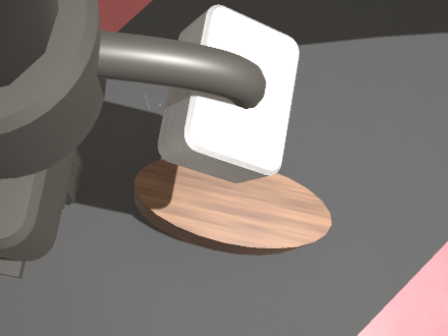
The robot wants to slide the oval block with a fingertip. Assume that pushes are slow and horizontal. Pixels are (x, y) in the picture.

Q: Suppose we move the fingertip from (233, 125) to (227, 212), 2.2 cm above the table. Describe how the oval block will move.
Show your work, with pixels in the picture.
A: In the picture, it goes mostly down.
The center of mass is at (226, 208).
The push's line passes through the center of mass.
Pushing down, through the center of mass, slides it with almost no turn.
Answer: It slides along with almost no turn.
